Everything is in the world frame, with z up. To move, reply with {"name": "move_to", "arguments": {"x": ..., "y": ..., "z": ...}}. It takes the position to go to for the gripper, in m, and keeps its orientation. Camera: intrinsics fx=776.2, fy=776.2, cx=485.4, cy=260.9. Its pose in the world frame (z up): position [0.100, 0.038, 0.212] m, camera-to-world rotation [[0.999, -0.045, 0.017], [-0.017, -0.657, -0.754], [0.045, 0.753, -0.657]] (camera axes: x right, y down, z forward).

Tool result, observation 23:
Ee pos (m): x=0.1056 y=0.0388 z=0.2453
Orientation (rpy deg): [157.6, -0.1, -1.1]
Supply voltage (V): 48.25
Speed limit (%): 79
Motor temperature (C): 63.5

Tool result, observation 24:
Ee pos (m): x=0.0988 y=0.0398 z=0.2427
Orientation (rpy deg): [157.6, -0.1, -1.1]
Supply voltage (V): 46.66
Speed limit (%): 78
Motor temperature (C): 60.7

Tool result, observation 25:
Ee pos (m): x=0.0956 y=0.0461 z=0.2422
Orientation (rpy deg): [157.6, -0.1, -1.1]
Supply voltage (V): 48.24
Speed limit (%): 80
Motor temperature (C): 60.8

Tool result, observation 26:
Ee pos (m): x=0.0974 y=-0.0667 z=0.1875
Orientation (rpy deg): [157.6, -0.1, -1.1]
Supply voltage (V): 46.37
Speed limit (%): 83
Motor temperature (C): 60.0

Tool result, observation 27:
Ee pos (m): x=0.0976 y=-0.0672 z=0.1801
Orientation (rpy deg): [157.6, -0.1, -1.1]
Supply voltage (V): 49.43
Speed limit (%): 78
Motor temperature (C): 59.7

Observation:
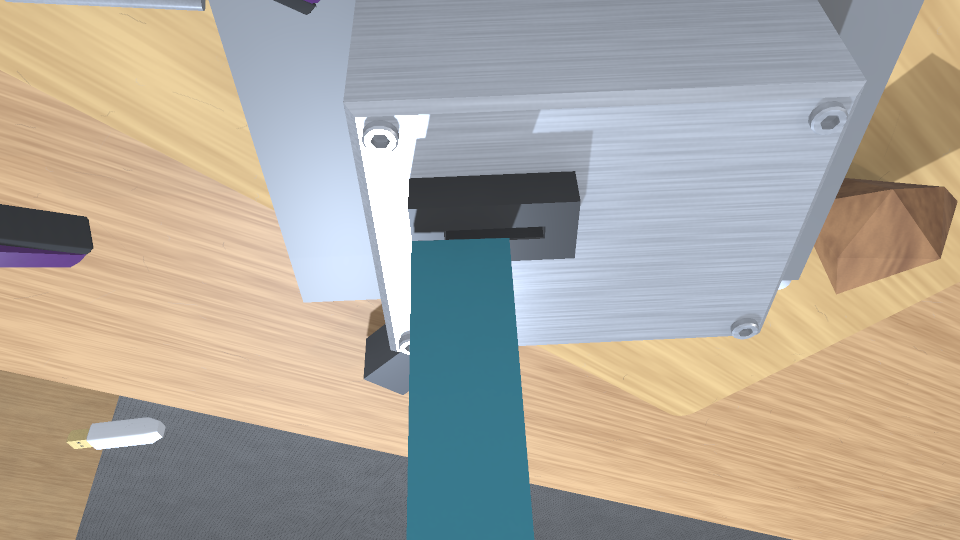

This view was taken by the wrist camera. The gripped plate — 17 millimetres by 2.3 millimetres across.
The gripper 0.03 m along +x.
{"name": "move_to", "arguments": {"x": 0.1276, "y": -0.0672, "z": 0.1801}}
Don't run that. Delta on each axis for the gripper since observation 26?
x=0.0002 y=-0.0005 z=-0.0074
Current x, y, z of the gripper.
x=0.0976 y=-0.0672 z=0.1801
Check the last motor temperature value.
59.7 C
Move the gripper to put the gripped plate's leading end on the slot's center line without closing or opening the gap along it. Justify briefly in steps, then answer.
Now at x=0.0976 y=-0.0672 z=0.1801
Move by x=0.0061 y=-0.0002 z=0.0000
x: 0.0976 + 0.0061 = 0.1037
y: -0.0672 - 0.0002 = -0.0674
z: 0.1801 + 0.0000 = 0.1801
Answer: {"name": "move_to", "arguments": {"x": 0.1037, "y": -0.0674, "z": 0.1801}}
